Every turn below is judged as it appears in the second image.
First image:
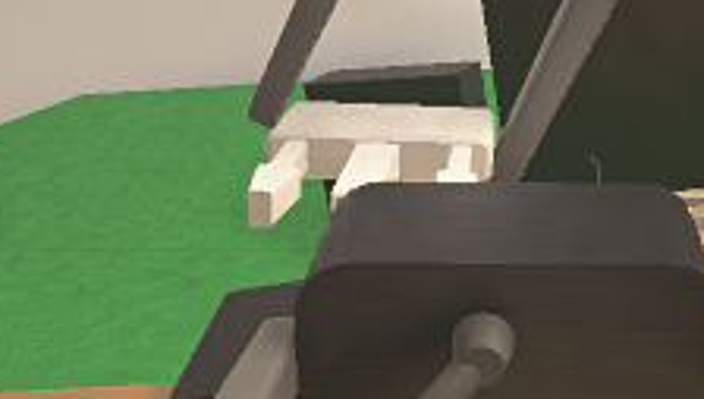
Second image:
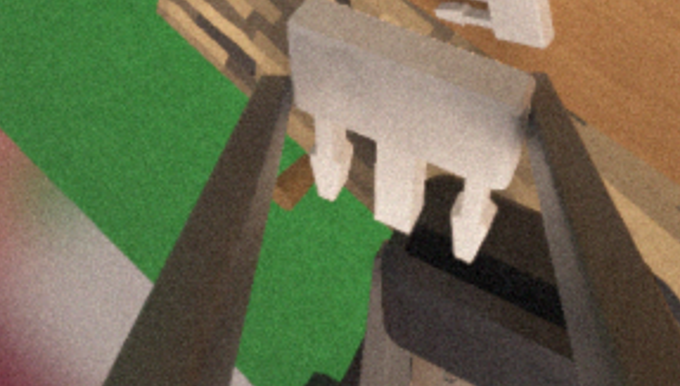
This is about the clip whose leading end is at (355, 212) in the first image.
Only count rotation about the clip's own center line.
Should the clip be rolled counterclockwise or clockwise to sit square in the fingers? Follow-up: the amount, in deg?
counterclockwise, 25°
